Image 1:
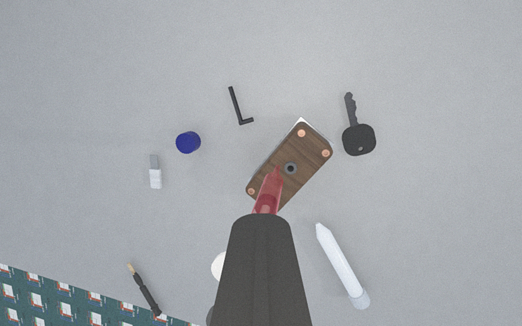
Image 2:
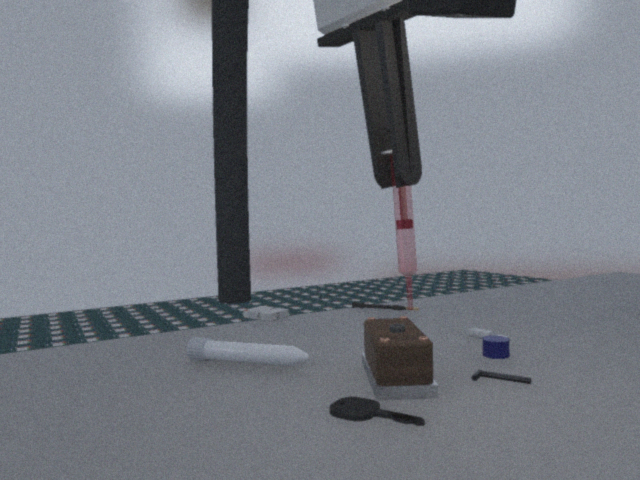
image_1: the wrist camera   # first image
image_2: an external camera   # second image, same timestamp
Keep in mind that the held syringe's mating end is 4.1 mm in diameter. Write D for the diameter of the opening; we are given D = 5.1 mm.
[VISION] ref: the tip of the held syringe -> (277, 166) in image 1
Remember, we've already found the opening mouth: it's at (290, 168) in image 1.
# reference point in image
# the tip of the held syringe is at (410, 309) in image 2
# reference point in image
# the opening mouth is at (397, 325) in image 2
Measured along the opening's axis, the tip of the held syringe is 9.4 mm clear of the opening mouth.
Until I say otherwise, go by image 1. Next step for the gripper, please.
Tilt the held syringe's tail end 4 deg toward the camera, pivoting on its leading end. Move the held syringe 9.5 mm right and 2.2 mm away from the camera. Then guide it straight in.
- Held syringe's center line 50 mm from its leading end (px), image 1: (267, 200)
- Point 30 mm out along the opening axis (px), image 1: (288, 182)
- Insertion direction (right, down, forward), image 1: [0.17, -0.28, 0.94]
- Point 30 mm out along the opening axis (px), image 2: (396, 278)
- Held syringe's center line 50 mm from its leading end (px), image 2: (405, 232)
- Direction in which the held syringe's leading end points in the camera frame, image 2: [0.07, 1.00, 0.00]
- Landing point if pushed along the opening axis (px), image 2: (411, 323)
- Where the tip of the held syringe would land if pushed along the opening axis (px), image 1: (279, 162)

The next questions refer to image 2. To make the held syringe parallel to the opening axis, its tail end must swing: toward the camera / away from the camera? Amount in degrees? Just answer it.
Toward, 3 deg
